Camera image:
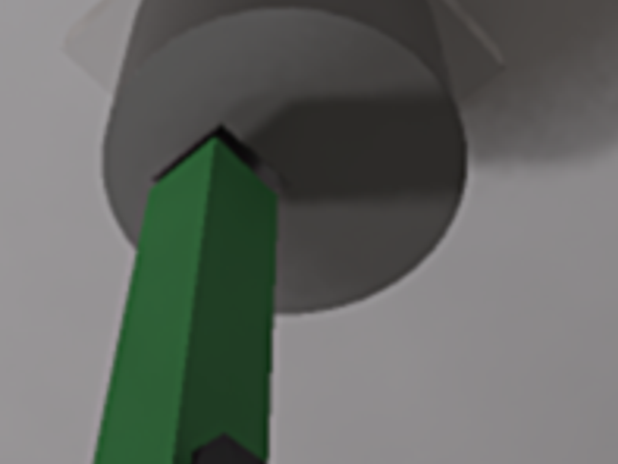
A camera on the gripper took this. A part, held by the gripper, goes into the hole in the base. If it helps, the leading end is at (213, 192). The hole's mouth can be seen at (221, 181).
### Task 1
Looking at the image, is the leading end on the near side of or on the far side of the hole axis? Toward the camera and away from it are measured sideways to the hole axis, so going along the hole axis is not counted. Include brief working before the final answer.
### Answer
Leading end at (213, 192), hole at (221, 181)
Gap along the axis ≈ 13.0 mm
Pushed straight in, it lands at (217, 155)
Its miss has a component of 25.8 px to the near side
Scale that way ≈ 4.23 px/mm
Offset = 25.8 / 4.23 = 6.1 mm
Final answer: near side
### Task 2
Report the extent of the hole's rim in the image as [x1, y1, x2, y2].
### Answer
[156, 126, 285, 233]
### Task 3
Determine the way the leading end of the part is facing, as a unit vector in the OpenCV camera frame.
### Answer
[0.02, -0.47, 0.88]
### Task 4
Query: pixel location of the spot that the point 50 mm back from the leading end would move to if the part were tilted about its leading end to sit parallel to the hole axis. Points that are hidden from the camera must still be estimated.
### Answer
(197, 378)
